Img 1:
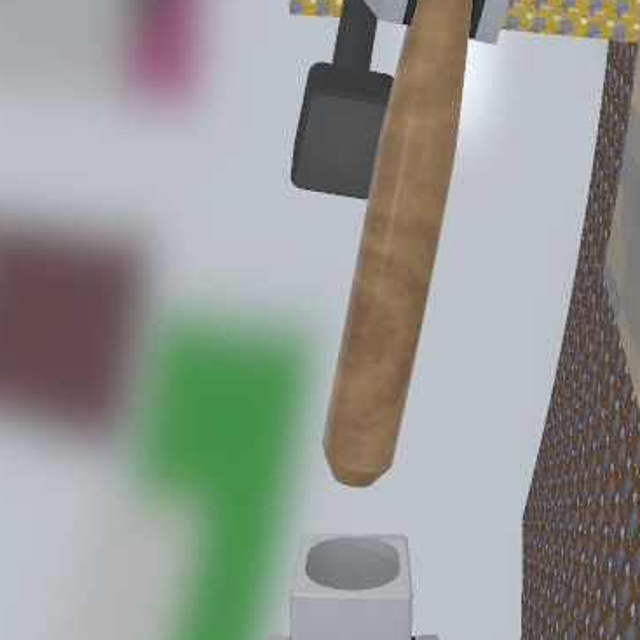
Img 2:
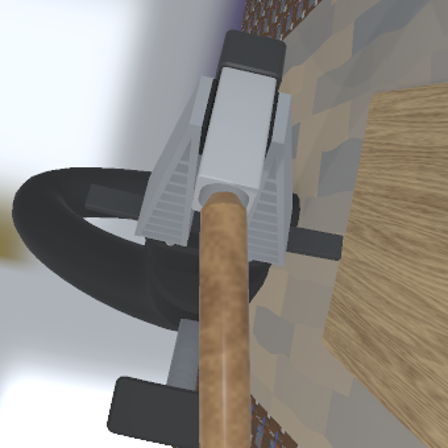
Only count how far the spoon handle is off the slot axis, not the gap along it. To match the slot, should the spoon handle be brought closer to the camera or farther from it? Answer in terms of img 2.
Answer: Farther

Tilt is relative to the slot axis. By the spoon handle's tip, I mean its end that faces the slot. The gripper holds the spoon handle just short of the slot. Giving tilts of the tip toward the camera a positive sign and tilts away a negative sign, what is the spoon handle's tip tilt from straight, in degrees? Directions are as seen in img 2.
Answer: +5°

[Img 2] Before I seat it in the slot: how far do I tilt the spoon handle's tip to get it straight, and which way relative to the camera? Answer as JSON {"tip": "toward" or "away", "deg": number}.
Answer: {"tip": "away", "deg": 5}

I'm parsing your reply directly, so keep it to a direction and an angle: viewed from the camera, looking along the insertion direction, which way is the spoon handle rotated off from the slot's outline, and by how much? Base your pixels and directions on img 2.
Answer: counterclockwise 10°

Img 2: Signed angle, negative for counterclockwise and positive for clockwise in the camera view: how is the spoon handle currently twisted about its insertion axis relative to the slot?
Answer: -10°

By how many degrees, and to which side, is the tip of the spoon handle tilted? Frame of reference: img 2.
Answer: 10° to the left
